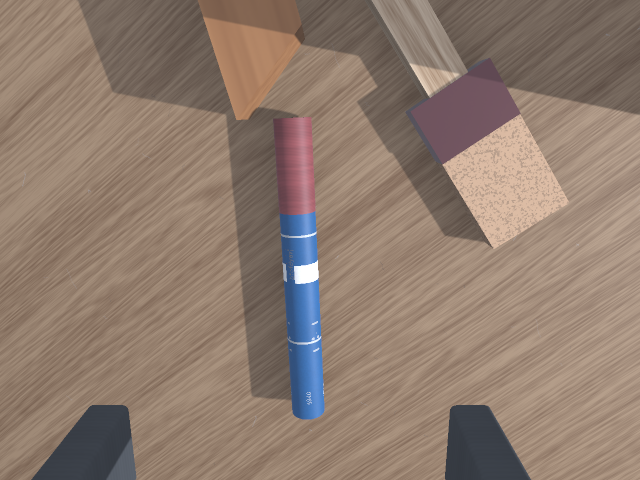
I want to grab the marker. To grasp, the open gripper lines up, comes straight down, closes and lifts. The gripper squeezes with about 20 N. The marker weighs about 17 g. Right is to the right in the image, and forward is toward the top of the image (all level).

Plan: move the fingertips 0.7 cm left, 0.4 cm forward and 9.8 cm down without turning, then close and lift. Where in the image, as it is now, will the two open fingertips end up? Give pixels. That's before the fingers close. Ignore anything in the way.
(203, 285) and (374, 285)

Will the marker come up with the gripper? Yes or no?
No

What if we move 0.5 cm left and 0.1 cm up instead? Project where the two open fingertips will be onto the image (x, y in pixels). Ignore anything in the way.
(108, 446) and (425, 446)

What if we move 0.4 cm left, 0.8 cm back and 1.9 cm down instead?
(146, 424) and (412, 424)
